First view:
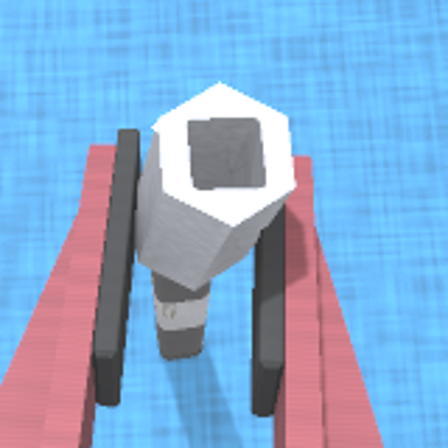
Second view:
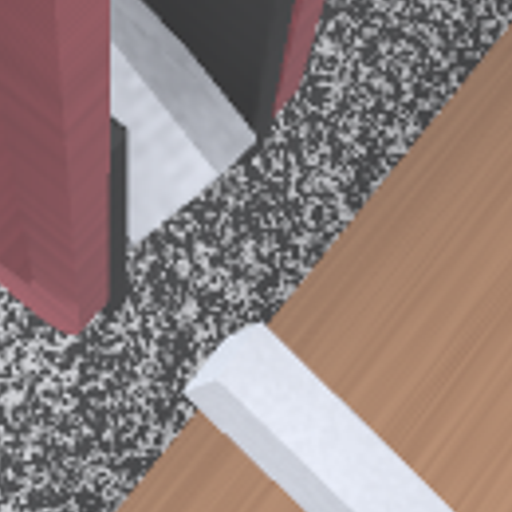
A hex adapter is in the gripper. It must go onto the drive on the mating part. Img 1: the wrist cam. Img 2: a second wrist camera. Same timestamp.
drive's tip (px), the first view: (181, 143)
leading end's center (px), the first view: (188, 231)
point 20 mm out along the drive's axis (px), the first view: (182, 79)
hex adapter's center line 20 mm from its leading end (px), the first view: (219, 168)
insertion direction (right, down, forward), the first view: [0.01, 0.26, 0.96]
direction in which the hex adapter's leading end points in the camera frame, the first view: [-0.12, 0.29, 0.95]
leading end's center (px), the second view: (178, 204)
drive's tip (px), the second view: (221, 357)
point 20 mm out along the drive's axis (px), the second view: (34, 175)
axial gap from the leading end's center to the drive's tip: 12 mm
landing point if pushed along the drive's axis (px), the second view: (305, 330)
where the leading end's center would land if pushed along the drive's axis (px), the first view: (187, 258)
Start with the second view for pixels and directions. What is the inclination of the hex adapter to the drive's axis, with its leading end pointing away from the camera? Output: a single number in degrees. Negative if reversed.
-4
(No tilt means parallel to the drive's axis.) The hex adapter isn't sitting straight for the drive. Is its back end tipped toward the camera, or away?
Away
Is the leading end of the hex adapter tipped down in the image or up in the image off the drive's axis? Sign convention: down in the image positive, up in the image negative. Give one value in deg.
7
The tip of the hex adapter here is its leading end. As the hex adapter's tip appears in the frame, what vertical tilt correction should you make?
Tip tilted up
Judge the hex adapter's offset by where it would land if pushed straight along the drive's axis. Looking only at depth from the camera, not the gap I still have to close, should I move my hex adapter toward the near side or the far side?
Toward the far side.
